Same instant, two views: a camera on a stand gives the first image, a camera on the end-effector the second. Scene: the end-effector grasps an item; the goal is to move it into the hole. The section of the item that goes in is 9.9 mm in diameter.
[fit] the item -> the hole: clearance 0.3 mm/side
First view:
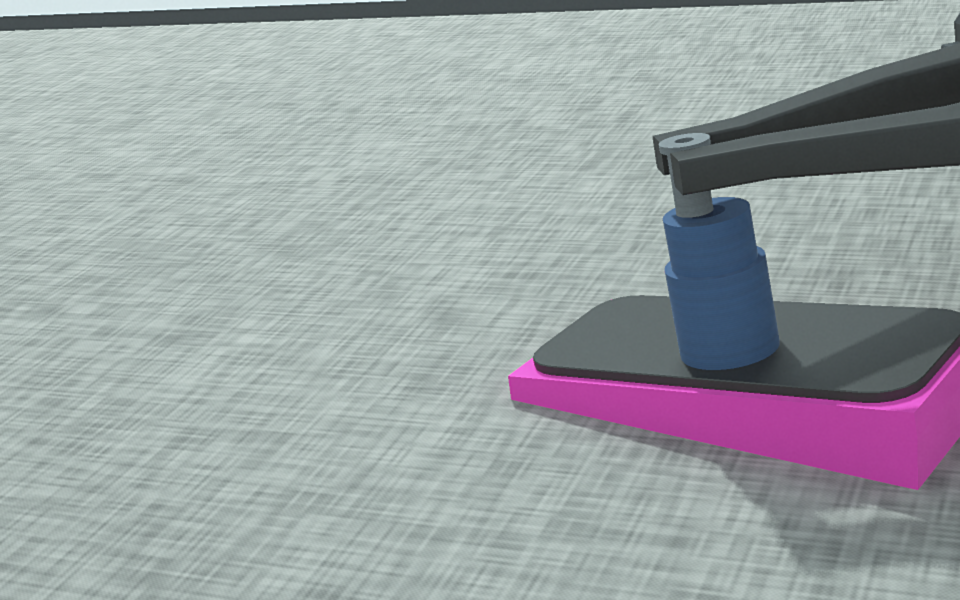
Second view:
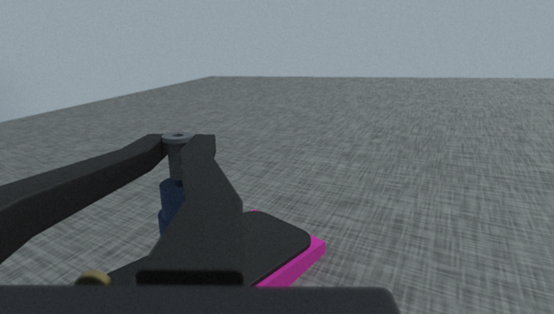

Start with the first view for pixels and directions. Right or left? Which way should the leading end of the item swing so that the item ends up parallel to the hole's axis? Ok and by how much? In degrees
right, 1°

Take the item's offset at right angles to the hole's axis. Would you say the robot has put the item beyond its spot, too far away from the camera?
No

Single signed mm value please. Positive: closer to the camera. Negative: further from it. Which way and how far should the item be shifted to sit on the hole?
-4.0

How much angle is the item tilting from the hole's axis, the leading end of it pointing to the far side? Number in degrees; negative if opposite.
-1

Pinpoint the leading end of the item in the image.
(694, 211)

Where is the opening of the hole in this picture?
(705, 211)

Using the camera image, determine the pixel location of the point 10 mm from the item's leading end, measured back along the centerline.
(689, 175)

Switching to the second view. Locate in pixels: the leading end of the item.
(181, 176)

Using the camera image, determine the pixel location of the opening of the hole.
(186, 182)

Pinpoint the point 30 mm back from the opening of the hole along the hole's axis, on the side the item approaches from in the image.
(181, 117)

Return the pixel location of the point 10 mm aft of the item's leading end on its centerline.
(179, 155)

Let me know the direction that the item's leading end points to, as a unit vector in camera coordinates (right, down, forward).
[-0.02, 0.95, 0.32]

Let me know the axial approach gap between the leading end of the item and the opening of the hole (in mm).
1.9 mm

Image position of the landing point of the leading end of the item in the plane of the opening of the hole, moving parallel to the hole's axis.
(181, 179)

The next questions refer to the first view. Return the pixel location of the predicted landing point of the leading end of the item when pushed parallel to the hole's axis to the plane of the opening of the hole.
(695, 218)

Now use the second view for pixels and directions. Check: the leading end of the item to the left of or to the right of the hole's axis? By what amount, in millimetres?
left, 2.1 mm

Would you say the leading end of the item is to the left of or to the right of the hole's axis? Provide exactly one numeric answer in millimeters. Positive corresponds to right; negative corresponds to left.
-2.1

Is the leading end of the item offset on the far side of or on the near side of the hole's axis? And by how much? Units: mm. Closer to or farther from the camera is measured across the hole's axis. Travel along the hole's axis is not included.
far side, 4.4 mm

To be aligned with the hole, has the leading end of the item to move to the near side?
yes
